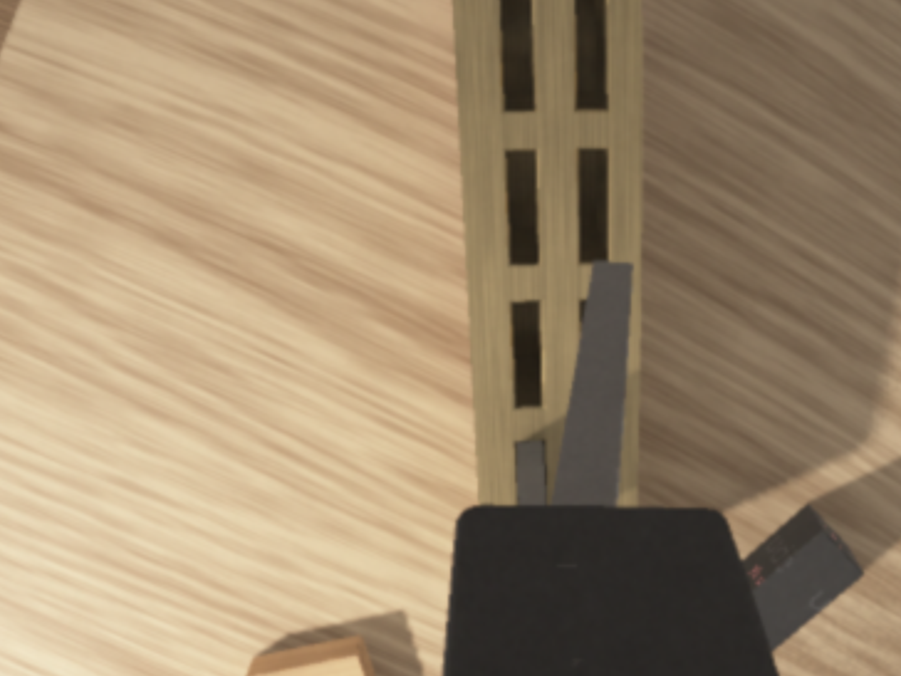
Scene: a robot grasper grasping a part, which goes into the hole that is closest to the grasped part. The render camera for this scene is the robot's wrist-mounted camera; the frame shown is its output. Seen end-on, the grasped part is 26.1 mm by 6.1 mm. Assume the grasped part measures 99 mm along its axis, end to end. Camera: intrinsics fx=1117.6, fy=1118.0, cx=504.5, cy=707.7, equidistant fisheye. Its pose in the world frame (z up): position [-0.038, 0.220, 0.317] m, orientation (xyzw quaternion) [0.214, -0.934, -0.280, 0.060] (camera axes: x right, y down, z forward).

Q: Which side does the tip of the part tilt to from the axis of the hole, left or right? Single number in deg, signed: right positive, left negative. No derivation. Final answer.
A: 7
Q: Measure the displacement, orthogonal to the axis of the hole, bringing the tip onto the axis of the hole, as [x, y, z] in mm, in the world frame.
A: [-0.5, -5.3, 0.3]
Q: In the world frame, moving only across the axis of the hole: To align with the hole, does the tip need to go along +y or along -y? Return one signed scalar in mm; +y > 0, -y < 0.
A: -5.3
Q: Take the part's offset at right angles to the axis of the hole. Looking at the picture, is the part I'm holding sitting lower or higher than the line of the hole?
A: lower
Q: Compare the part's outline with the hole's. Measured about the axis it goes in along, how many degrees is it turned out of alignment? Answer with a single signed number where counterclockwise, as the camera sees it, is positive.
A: -2 degrees
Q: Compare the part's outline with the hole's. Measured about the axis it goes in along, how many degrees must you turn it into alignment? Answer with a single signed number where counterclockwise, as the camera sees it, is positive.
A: +2 degrees
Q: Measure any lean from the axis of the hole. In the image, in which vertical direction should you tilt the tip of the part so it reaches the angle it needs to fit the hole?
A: Down
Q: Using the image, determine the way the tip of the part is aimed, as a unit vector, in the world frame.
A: [-0.04, -0.18, -0.98]
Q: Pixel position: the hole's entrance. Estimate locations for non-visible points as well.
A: [593, 207]
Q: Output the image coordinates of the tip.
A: [609, 338]
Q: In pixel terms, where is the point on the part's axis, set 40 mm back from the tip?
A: [596, 458]
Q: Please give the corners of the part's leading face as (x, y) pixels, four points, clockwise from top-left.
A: [593, 260], [633, 262], [624, 412], [587, 410]
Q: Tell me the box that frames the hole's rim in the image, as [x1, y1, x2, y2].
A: [577, 149, 609, 263]
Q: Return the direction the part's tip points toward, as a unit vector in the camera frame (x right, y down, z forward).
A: [0.12, -0.66, 0.74]
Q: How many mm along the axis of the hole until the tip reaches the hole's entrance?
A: Hard to tell when looking along the axis: about 77 to 104 mm. A look from the side would help.
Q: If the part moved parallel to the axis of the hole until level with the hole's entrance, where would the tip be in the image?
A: [581, 226]
